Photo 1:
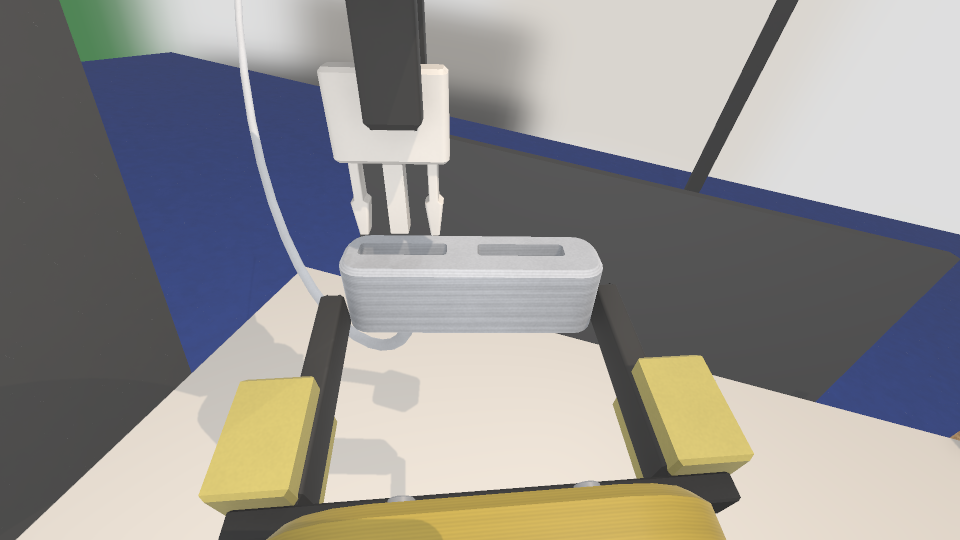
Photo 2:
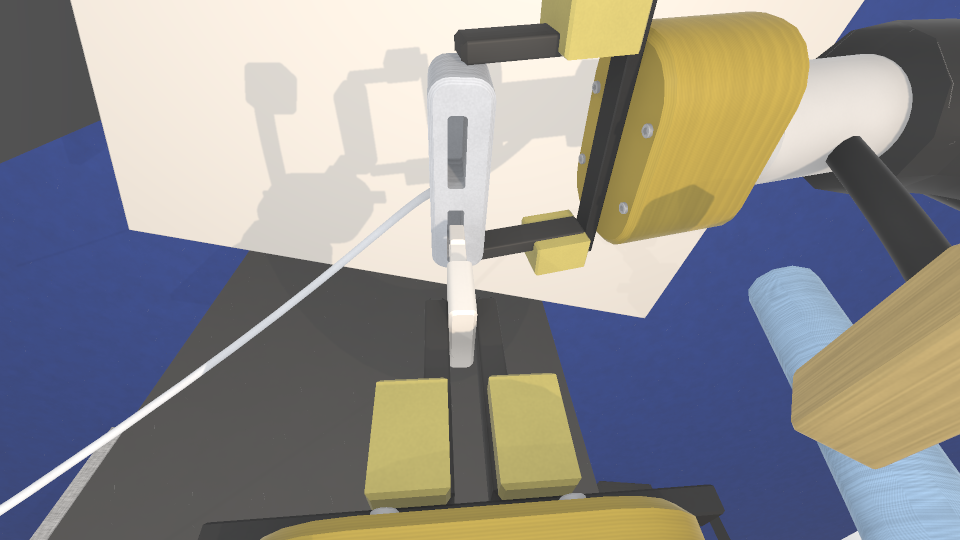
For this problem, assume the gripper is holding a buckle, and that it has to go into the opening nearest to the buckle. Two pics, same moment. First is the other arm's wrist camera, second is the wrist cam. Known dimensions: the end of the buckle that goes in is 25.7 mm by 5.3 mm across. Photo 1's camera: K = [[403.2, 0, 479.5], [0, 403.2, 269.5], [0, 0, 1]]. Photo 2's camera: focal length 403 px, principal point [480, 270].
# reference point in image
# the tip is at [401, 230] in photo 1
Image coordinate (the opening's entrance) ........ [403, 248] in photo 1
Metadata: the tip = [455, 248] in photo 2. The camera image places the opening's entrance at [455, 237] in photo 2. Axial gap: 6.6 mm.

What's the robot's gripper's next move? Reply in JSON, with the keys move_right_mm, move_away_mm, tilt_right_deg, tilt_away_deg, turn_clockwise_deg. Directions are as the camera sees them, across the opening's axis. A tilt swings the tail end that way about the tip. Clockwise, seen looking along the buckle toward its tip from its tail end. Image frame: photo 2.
{"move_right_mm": 0.0, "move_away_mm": 0.0, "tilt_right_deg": 0, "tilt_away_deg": 0, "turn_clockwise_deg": 0}

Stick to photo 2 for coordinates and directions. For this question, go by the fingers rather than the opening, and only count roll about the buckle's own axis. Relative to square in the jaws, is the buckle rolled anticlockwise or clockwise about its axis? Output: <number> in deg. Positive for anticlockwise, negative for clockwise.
0

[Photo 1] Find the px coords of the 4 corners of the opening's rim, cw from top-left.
[361, 242], [447, 243], [446, 255], [356, 254]

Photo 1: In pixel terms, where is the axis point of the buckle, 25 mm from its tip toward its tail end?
[392, 147]

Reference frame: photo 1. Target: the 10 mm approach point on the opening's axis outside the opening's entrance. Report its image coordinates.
[400, 220]

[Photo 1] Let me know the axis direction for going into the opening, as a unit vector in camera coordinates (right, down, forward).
[-0.02, 0.81, 0.59]

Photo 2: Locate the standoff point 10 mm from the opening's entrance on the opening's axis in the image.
[456, 254]

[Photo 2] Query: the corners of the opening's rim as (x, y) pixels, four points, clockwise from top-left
[447, 210], [464, 210], [462, 261], [447, 262]

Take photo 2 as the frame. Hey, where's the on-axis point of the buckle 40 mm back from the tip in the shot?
[461, 332]

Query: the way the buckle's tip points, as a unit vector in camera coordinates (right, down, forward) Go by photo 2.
[-0.08, -0.70, 0.71]

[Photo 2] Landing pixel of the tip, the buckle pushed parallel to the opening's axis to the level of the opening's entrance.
[455, 237]

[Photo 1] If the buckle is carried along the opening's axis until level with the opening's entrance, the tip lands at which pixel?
[403, 248]
